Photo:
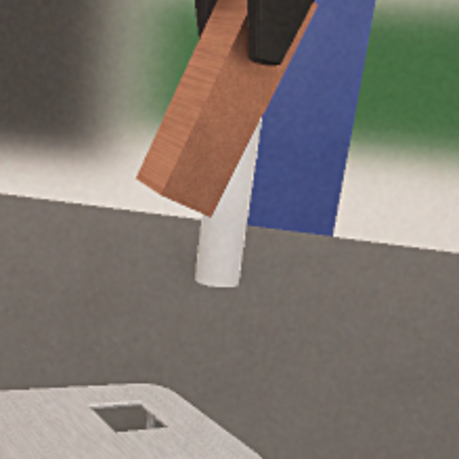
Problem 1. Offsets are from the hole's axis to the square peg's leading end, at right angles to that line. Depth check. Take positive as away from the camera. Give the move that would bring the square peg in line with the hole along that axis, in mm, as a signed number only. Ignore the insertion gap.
-6
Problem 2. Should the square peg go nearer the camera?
Yes
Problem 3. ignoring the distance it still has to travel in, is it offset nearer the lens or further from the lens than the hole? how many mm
further from the lens, 6 mm
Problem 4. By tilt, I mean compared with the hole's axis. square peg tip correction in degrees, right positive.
16.3
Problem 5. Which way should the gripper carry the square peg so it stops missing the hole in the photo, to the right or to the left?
It should carry it to the left.
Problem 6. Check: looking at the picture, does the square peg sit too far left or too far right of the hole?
Too far right
